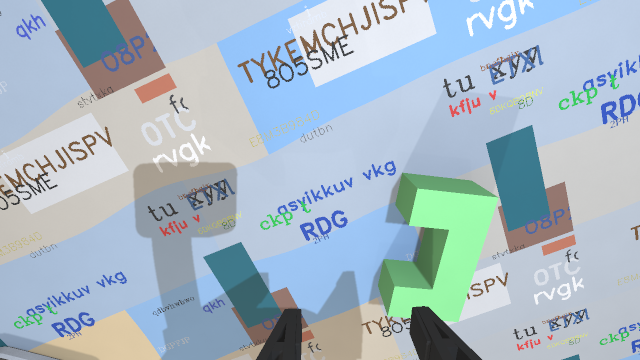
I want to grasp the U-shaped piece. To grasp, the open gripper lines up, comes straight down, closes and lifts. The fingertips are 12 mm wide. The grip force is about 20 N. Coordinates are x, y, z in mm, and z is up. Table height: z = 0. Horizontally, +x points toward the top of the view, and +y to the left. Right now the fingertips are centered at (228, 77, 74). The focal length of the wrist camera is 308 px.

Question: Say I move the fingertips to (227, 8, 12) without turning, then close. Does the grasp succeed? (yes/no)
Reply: yes

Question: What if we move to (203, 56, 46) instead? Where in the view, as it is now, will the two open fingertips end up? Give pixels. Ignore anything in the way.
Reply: (347, 318) and (430, 316)

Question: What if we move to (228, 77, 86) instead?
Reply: (300, 348) and (421, 345)
